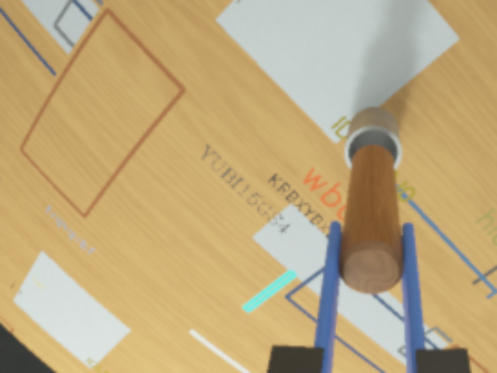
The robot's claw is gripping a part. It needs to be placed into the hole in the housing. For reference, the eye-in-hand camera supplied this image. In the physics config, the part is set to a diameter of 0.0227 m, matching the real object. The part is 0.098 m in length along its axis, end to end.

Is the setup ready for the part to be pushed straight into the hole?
Yes. It's lined up and straight, so push it straight in.
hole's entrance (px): (373, 153)
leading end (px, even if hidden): (372, 163)
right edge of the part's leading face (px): (390, 164)
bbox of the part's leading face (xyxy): [355, 147, 390, 179]
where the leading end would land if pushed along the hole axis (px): (373, 153)
